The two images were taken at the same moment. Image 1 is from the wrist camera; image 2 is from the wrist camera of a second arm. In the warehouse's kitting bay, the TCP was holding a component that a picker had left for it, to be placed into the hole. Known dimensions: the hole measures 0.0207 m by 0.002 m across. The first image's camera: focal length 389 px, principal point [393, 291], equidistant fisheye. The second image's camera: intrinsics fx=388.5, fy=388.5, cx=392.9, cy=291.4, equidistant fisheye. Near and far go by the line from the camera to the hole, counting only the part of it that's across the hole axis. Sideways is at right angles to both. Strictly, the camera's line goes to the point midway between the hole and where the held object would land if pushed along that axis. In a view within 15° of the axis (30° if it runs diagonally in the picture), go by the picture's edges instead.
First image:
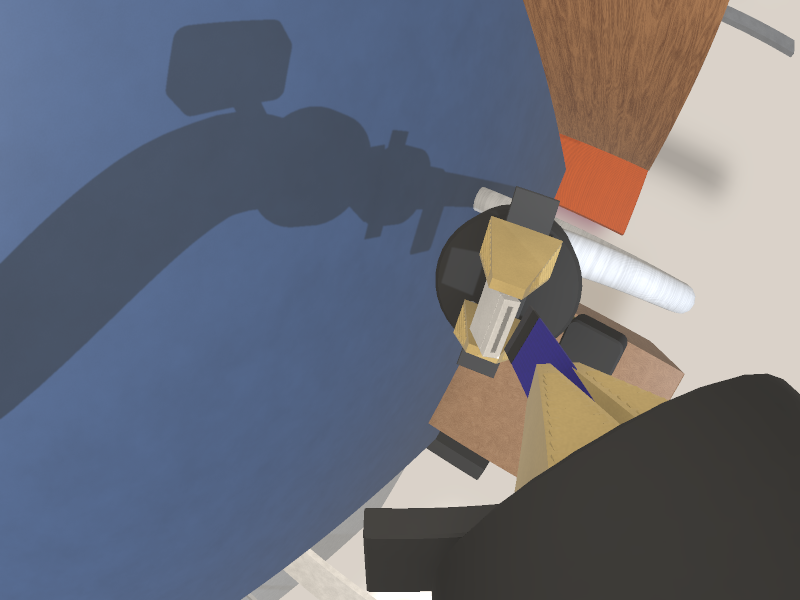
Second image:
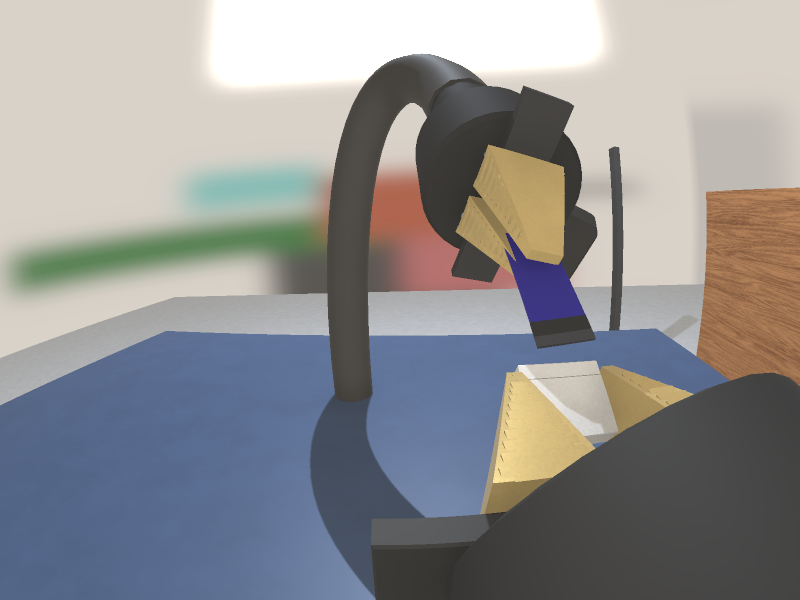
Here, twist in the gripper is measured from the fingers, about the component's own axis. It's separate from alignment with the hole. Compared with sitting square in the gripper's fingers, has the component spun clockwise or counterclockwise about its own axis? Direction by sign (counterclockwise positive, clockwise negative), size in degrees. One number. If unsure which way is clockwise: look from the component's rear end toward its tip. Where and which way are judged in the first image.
-21

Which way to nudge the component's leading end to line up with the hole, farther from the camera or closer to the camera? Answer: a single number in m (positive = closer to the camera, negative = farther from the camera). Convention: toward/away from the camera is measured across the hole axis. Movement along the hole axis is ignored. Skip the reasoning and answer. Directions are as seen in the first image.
-0.0024

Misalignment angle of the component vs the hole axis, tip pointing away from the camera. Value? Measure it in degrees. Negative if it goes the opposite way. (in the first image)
2

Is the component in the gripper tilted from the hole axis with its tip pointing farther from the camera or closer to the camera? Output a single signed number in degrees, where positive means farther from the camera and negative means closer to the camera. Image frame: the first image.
2

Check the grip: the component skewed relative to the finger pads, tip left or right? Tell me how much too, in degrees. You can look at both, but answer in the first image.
0°

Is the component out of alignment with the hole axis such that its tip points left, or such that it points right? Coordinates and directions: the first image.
Right

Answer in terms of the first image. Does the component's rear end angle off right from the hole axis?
No

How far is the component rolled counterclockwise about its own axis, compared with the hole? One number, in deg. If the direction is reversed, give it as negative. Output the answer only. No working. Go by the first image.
-9

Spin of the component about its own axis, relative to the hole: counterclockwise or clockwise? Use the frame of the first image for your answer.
Clockwise
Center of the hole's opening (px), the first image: [501, 330]
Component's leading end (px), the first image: [517, 328]
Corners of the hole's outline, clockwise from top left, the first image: [508, 306], [513, 307], [495, 353], [490, 352]
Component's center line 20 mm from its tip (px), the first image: [534, 357]
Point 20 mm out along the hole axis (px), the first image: [518, 358]
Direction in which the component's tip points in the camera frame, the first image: [-0.01, -0.39, 0.92]
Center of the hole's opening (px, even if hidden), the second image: [554, 368]
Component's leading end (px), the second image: [567, 343]
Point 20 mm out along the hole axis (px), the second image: [539, 317]
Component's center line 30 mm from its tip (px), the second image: [541, 277]
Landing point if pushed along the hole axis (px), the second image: [573, 364]
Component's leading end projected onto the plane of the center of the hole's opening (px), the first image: [511, 318]
